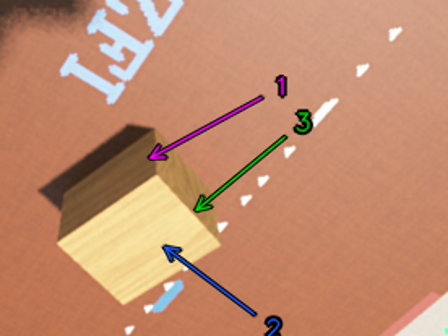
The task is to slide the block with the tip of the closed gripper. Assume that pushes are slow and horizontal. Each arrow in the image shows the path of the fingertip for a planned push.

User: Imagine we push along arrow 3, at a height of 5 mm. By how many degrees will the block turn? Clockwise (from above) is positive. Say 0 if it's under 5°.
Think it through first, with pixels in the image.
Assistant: The push goes from (284, 137) to (196, 210).
In the image, it goes mostly left.
The center of mass is at (138, 218). Projected to the push's height, it's at (138, 203).
The push's line passes below the center of mass.
Pushing left, below the center of mass, turns it clockwise.
Answer: 21
